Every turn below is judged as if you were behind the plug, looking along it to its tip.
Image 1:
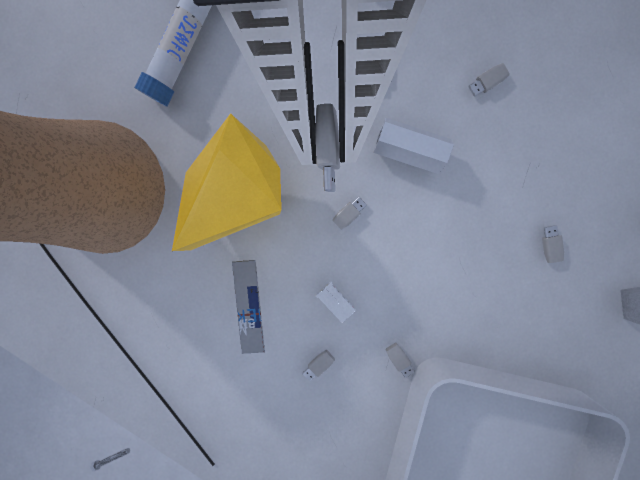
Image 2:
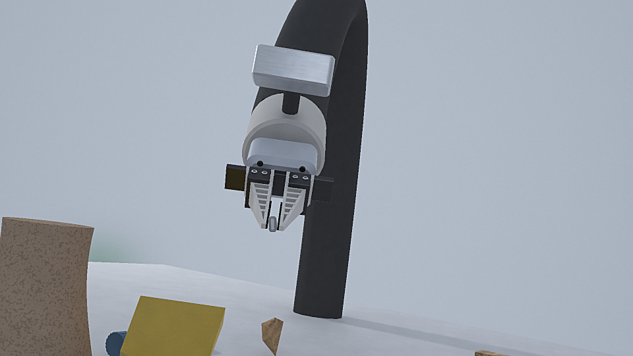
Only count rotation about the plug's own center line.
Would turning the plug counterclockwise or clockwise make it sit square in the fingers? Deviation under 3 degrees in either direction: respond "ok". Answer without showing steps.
Counterclockwise
